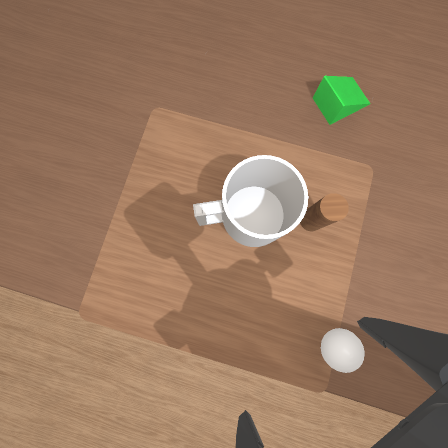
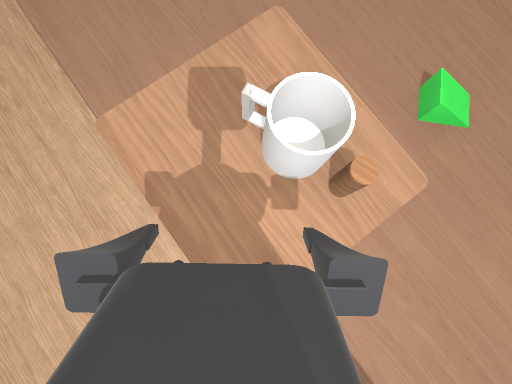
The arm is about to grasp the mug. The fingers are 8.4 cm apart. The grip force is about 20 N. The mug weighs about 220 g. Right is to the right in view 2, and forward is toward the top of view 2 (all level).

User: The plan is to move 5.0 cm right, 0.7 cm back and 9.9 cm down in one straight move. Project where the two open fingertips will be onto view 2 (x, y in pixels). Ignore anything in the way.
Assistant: (245, 242) and (336, 244)

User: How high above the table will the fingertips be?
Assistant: 5.6 cm

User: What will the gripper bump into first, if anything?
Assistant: Nothing

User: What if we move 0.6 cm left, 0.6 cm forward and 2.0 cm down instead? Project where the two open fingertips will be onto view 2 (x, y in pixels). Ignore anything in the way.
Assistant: (158, 220) and (287, 223)

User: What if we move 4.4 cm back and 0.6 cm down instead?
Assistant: (157, 307) and (303, 309)
